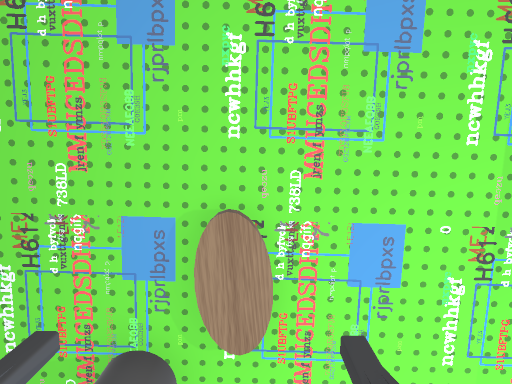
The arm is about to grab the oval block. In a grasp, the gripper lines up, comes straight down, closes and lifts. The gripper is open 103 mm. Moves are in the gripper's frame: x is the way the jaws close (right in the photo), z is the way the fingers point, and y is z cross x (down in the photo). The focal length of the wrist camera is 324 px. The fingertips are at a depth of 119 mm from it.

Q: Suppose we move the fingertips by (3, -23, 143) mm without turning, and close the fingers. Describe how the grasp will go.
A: A finger catches its edge, and pushes it aside.
